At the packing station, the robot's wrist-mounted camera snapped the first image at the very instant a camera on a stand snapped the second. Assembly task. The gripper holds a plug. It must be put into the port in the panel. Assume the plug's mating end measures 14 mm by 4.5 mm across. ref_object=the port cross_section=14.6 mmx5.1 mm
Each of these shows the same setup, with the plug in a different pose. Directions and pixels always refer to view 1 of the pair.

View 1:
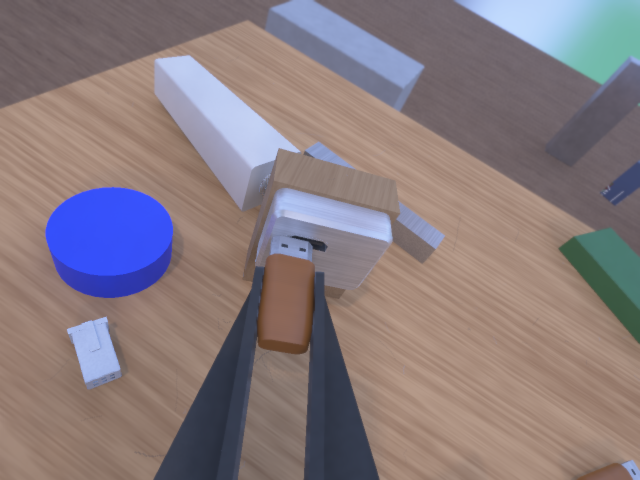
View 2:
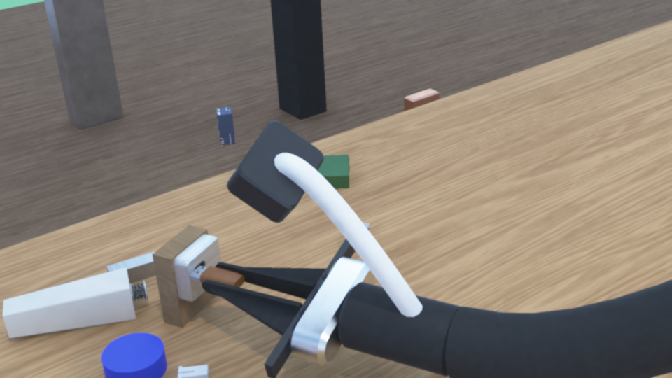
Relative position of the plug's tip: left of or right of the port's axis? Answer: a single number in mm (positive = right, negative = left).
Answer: -5
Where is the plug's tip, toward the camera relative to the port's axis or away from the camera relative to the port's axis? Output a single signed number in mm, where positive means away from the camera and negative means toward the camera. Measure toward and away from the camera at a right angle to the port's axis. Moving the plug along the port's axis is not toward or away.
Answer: 0
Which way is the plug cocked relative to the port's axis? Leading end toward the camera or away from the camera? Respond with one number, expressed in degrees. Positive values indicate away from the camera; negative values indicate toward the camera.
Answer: 0

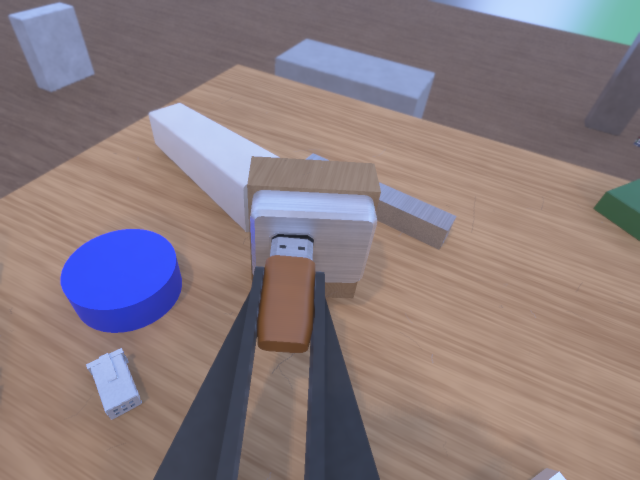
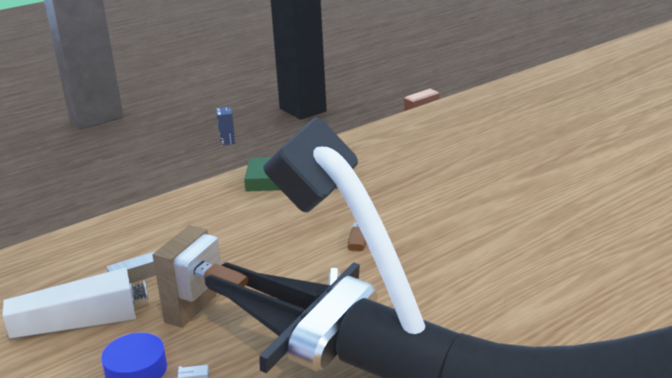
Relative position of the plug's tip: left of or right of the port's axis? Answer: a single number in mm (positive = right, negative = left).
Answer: 0
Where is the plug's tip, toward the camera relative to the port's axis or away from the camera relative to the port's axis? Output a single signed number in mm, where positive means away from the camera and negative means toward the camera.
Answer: 0
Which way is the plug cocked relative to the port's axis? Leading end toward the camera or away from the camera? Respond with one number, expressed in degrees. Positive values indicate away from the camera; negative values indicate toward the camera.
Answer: -5

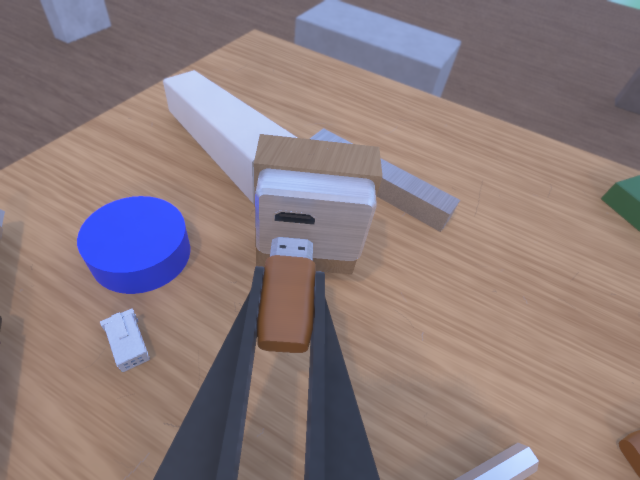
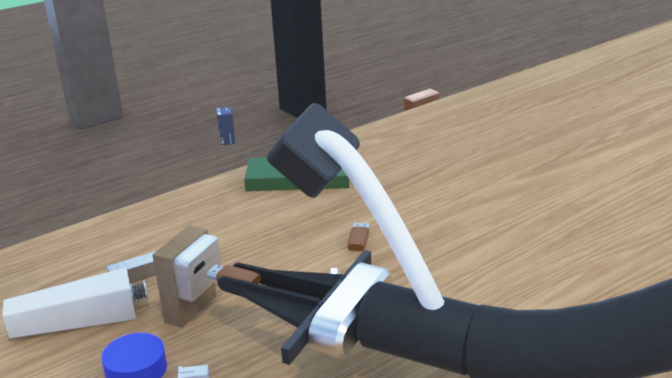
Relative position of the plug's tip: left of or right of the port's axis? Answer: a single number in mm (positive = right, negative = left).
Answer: 0
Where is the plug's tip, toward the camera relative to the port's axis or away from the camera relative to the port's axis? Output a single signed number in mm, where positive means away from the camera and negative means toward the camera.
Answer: 0
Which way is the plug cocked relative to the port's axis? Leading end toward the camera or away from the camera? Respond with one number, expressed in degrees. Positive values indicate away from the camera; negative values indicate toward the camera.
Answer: 0

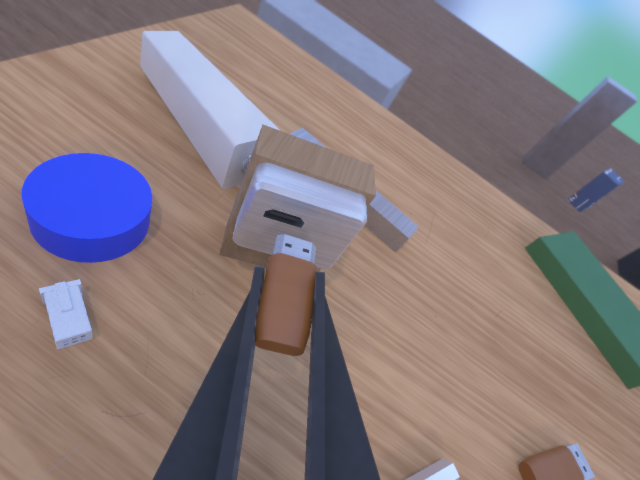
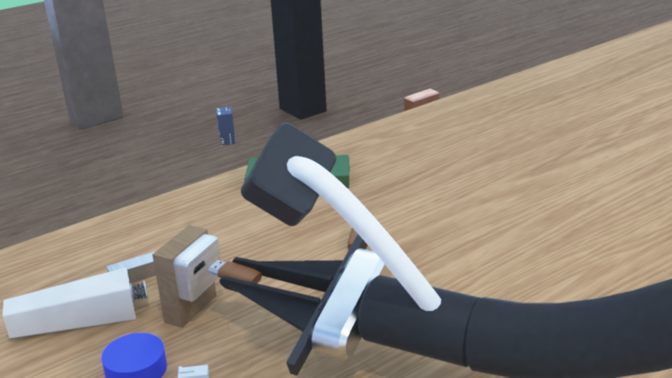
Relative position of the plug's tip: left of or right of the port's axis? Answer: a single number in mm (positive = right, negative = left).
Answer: 5
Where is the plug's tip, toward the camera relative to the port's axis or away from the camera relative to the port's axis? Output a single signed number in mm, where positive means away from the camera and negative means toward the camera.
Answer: 1
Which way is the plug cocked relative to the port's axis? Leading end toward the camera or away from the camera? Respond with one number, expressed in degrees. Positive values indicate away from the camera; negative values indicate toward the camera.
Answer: -2
